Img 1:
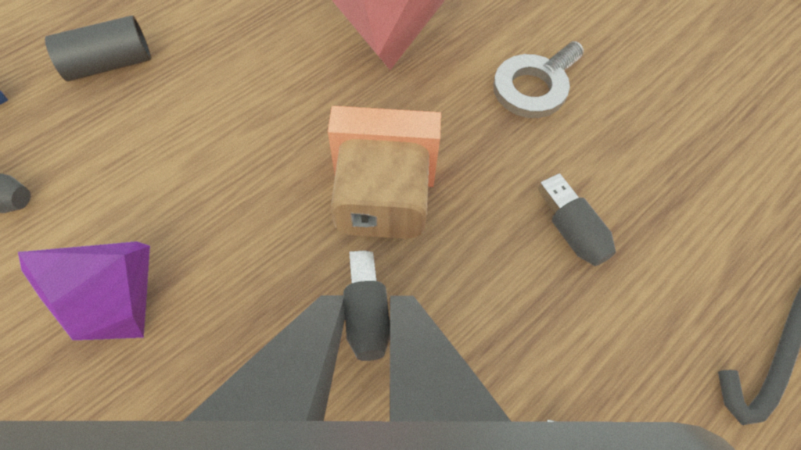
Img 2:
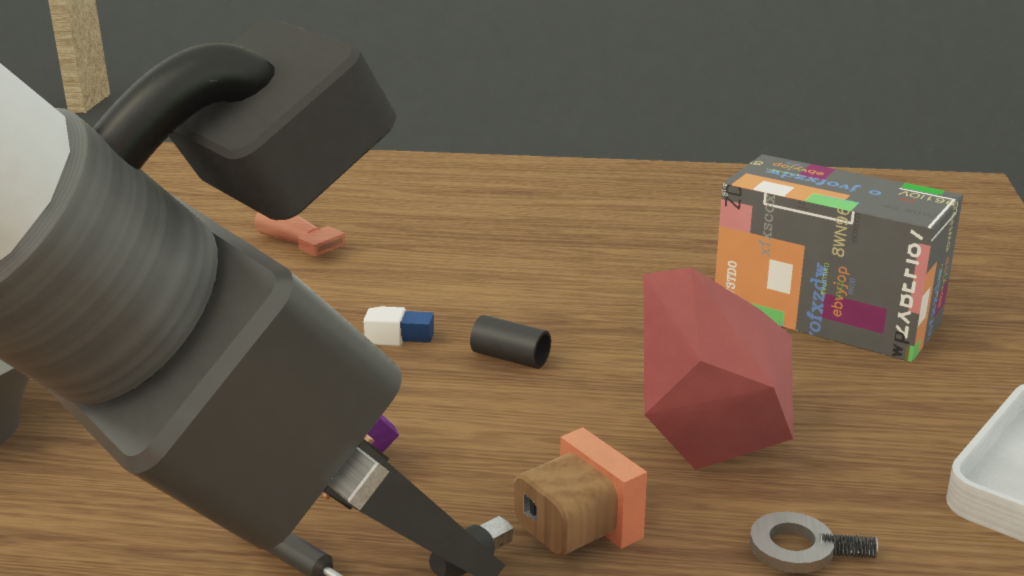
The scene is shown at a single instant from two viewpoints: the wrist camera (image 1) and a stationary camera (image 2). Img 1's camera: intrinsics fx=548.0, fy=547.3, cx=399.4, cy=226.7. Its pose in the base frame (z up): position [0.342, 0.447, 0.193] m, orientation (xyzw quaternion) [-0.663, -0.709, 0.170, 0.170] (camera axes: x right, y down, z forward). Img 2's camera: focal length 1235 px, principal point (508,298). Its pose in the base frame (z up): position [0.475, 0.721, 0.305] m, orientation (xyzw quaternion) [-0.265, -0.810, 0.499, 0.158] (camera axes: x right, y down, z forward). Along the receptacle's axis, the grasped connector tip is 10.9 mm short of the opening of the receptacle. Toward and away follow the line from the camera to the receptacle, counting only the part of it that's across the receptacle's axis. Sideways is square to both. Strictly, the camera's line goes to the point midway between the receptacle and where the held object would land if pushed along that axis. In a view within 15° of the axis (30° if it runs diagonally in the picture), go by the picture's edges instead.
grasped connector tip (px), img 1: (361,257)
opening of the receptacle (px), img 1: (364,220)
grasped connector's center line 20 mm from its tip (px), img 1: (366,313)
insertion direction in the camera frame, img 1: [0.06, -0.88, 0.47]
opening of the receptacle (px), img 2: (530,508)
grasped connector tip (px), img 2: (505,529)
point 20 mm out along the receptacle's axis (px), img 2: (484,528)
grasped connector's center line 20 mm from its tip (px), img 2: (465,550)
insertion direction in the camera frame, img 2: [0.81, -0.27, 0.52]
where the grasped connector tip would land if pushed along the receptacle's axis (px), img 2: (530,518)
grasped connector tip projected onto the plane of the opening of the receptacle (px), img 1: (364,227)
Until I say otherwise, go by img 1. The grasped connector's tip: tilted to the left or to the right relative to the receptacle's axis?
left
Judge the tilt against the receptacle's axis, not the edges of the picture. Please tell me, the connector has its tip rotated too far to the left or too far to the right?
Too far to the left.
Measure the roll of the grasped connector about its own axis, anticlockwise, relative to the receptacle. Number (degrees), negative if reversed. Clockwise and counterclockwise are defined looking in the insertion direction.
-1
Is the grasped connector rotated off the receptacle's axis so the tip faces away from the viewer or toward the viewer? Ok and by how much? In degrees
8° away
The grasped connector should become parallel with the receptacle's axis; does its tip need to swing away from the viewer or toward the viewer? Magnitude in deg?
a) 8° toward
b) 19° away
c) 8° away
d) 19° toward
a
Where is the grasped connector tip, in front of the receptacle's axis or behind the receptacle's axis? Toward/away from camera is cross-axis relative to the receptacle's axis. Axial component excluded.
behind
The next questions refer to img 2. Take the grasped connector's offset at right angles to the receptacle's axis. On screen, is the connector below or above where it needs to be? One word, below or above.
below
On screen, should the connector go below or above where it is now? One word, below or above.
above
